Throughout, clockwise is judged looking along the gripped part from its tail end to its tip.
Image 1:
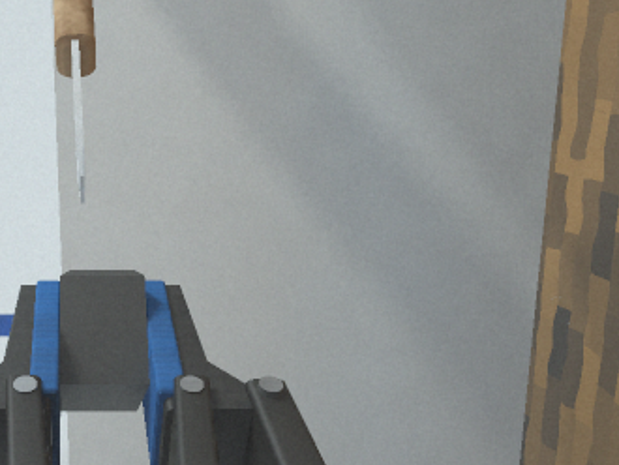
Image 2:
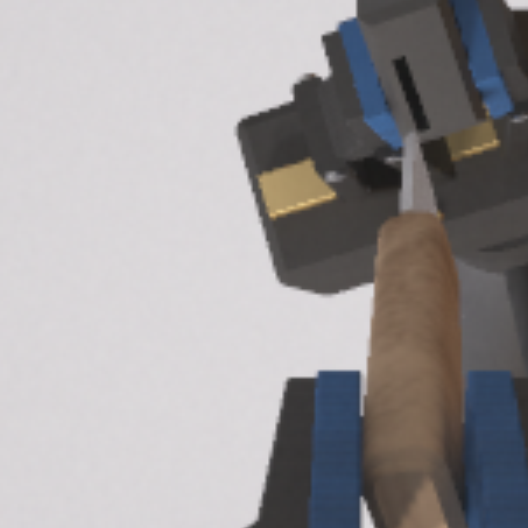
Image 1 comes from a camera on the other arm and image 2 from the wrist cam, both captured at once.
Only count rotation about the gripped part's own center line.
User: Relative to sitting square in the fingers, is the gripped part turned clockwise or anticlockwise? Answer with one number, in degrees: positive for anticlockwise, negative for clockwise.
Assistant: 17

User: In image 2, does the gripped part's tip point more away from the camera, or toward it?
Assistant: away

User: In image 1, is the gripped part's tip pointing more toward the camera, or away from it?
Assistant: toward

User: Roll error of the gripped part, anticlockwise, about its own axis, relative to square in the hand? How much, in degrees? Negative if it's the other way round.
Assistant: 17
